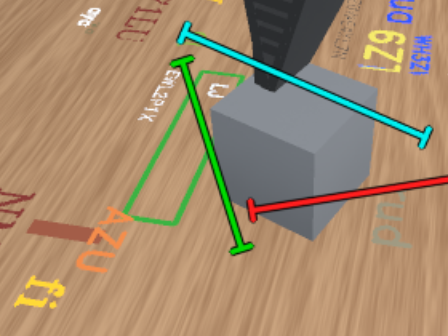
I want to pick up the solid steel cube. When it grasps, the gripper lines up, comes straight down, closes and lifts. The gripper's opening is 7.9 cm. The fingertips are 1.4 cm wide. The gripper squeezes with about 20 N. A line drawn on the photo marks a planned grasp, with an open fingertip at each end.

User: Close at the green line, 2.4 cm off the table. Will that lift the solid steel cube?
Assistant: No.
